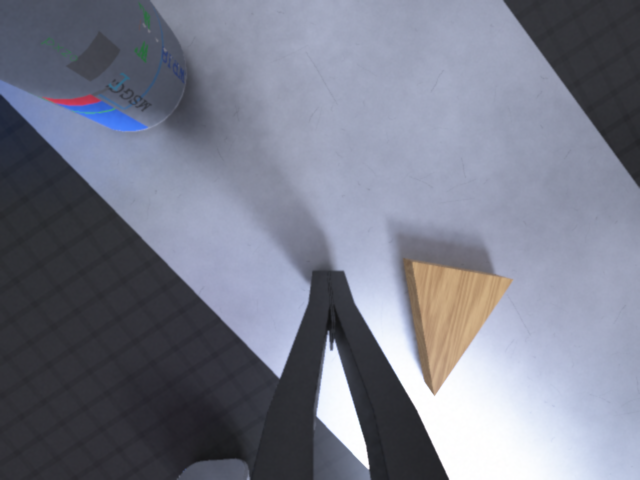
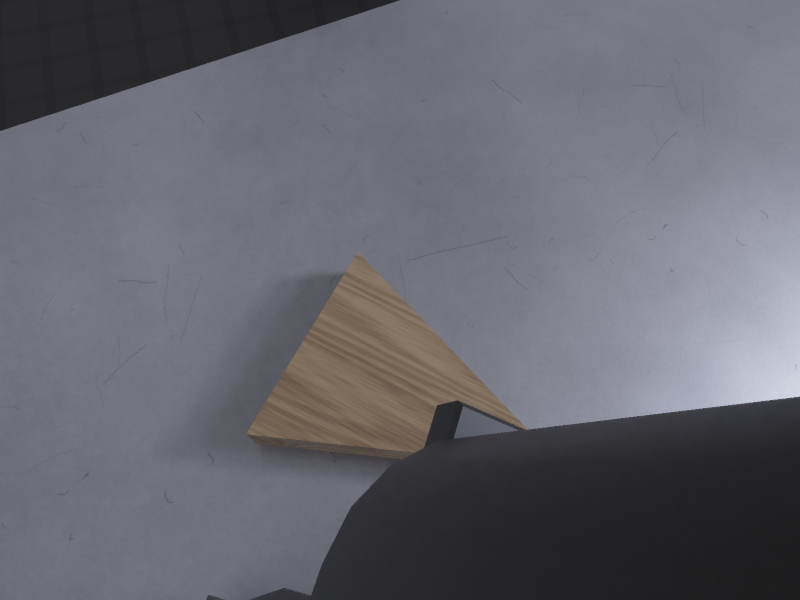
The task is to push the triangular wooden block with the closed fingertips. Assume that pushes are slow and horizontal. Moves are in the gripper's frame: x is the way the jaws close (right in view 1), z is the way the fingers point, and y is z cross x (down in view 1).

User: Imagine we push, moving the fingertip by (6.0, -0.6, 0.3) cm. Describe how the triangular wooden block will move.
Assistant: It slides, and turns clockwise by about 25° (seen from above).

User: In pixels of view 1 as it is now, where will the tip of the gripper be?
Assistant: (428, 272)

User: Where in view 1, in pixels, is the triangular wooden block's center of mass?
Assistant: (446, 309)

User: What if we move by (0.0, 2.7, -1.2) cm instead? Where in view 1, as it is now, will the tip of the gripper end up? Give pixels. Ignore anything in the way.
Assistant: (326, 333)

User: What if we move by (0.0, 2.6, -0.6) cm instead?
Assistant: (326, 324)
